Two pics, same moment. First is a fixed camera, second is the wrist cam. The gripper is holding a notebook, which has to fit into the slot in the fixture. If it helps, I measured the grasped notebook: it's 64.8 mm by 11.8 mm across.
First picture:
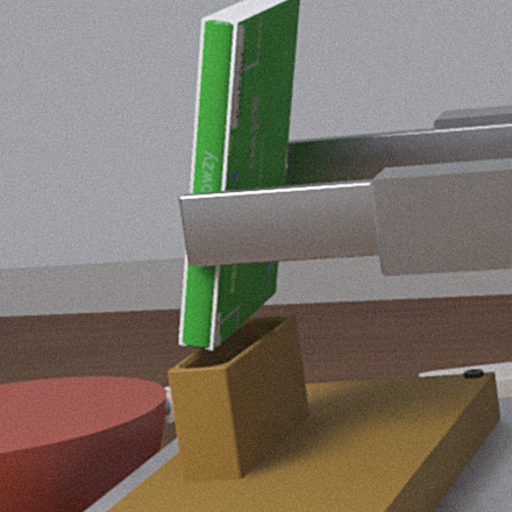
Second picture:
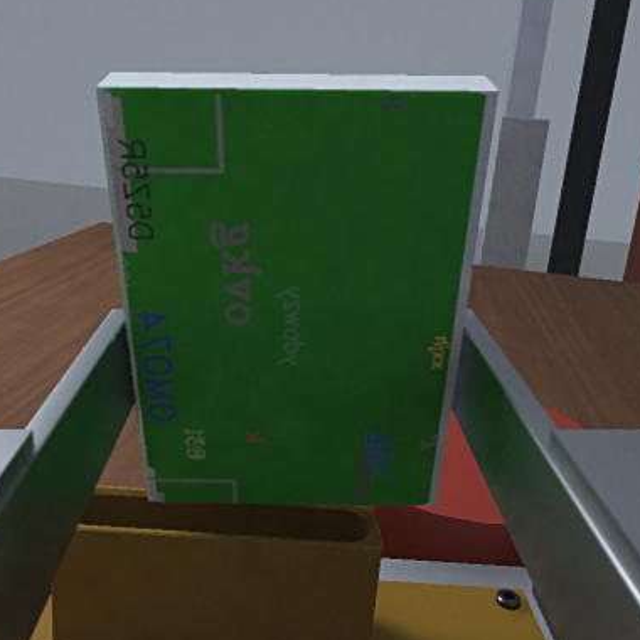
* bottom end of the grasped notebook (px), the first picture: (229, 317)
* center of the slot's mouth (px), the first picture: (235, 341)
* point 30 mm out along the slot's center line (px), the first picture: (220, 236)
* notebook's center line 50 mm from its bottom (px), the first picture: (242, 149)
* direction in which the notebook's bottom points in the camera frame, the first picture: [-0.06, 0.97, 0.25]
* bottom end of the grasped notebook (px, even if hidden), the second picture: (290, 486)
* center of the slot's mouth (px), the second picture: (220, 513)
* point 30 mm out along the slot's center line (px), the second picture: (227, 388)
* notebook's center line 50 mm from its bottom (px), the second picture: (292, 296)
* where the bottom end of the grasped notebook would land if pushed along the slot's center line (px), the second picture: (289, 503)
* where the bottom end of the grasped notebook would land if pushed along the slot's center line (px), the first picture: (231, 331)

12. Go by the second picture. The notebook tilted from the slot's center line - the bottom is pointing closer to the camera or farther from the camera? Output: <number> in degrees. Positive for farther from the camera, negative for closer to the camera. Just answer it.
14

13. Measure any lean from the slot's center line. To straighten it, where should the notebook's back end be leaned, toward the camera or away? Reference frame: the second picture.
It should be leaned away from the camera.

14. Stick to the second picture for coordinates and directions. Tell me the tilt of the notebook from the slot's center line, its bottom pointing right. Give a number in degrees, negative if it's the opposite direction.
4

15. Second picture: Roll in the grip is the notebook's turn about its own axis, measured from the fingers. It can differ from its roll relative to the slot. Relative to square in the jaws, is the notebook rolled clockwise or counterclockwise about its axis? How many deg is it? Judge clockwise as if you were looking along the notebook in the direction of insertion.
clockwise, 1°

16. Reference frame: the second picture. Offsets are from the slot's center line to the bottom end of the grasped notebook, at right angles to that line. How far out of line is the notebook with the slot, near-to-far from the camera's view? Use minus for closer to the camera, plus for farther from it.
+5.6 mm

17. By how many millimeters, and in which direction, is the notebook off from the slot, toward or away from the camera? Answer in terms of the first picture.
16.1 mm away from the camera

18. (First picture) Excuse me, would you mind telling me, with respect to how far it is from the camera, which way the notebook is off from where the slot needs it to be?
Too far from the camera
